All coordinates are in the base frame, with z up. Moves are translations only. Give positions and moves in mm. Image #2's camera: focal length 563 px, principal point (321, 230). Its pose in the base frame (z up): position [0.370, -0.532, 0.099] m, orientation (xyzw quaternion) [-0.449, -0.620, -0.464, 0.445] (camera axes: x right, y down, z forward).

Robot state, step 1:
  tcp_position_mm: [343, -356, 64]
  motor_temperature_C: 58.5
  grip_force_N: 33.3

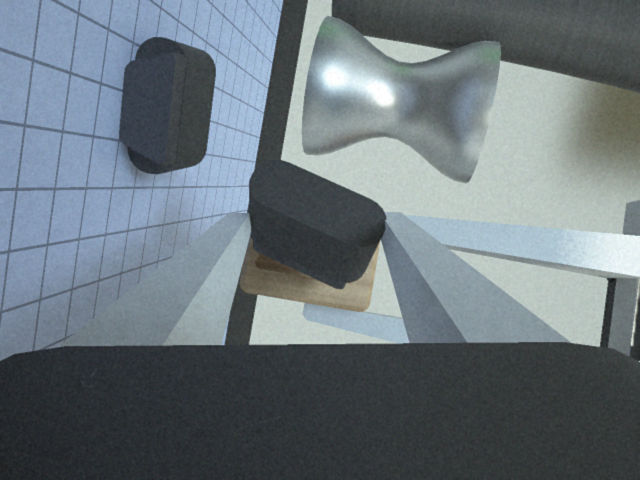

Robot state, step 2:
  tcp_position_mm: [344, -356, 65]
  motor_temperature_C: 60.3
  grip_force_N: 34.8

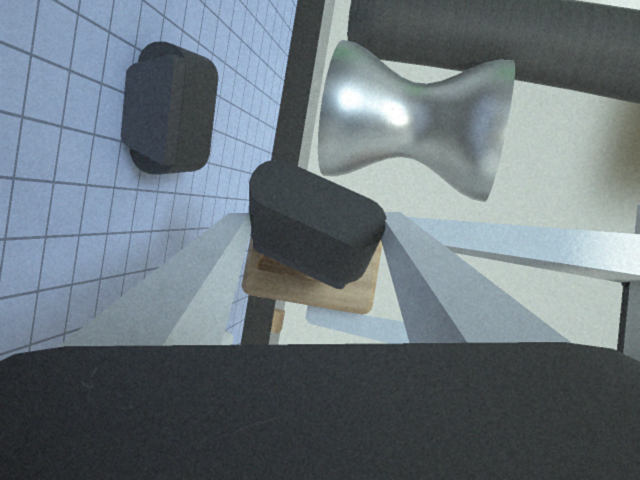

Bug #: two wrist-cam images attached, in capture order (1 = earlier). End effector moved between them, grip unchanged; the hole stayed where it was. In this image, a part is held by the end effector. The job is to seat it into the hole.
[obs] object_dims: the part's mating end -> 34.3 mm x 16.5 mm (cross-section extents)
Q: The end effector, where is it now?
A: [344, -356, 65]
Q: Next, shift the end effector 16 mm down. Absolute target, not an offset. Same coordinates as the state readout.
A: [344, -356, 49]
